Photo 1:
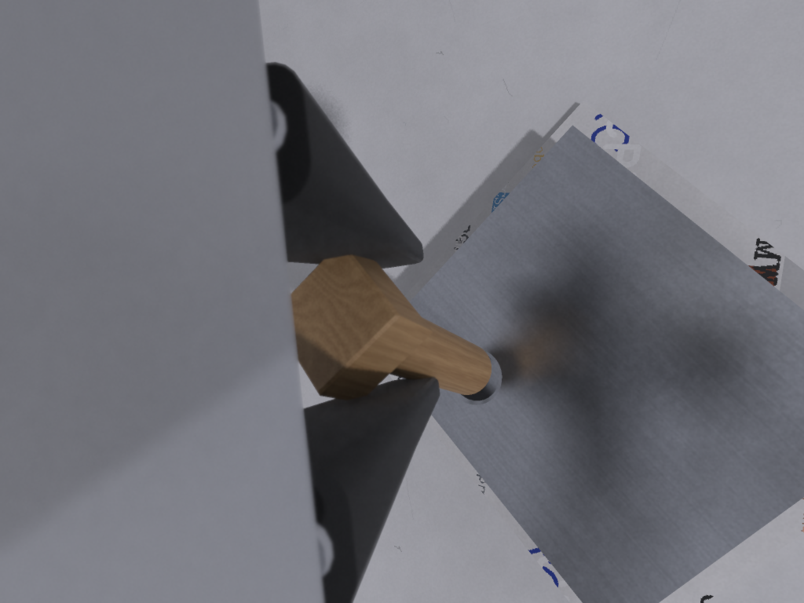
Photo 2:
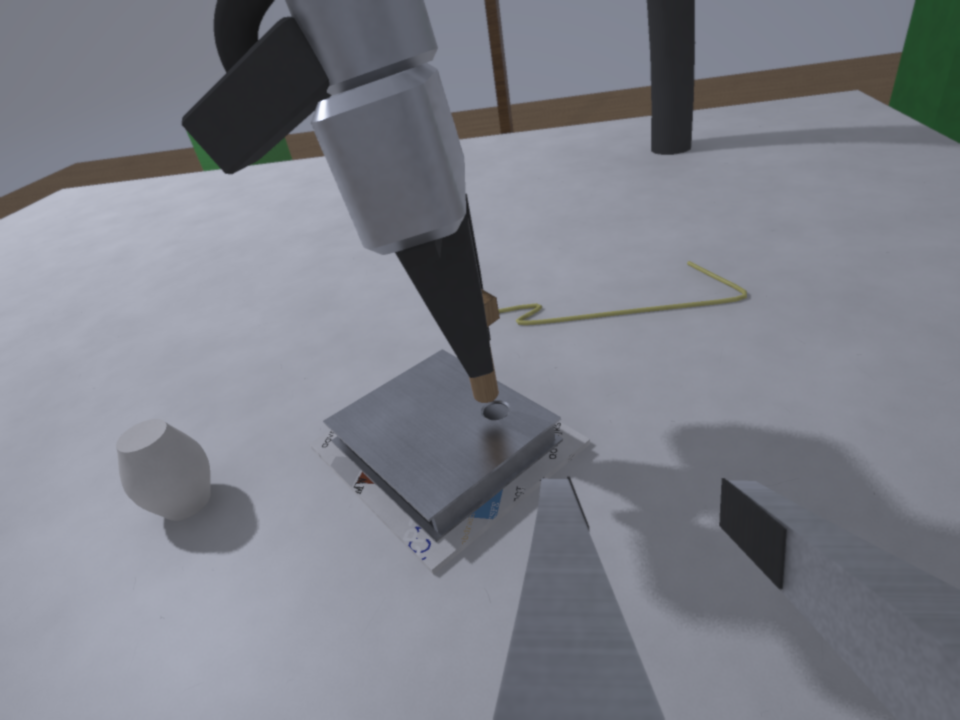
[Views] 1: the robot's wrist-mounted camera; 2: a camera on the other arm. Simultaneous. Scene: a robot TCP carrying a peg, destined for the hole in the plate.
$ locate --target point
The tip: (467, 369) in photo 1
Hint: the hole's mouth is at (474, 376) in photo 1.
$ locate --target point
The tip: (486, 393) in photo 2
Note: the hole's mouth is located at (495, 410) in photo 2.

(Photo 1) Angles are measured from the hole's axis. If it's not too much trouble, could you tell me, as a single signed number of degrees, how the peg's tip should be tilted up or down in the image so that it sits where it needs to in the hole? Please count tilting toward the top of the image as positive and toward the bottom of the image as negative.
+9°

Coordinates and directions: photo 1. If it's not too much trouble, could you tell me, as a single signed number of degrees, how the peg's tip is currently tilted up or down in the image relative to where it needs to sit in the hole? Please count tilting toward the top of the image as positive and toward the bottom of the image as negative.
-9°

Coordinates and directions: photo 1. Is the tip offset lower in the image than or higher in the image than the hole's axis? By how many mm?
Higher, 2.0 mm

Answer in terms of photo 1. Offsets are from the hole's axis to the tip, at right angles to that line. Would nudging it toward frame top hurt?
Yes

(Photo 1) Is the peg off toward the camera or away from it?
toward

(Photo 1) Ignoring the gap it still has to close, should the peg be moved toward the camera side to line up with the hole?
No
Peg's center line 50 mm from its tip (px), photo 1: (363, 328)
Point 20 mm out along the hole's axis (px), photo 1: (446, 379)
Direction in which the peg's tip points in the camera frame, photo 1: [0.46, 0.25, 0.85]
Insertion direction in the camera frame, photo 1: [0.46, 0.09, 0.88]
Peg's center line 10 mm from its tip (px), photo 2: (483, 379)
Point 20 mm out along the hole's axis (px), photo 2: (490, 379)
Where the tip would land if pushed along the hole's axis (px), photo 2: (489, 413)
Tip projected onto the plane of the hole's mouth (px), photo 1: (484, 368)

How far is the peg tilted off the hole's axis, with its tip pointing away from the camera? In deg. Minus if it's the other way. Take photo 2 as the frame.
+9

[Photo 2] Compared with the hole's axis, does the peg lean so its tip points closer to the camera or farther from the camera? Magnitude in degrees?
Farther, 9°
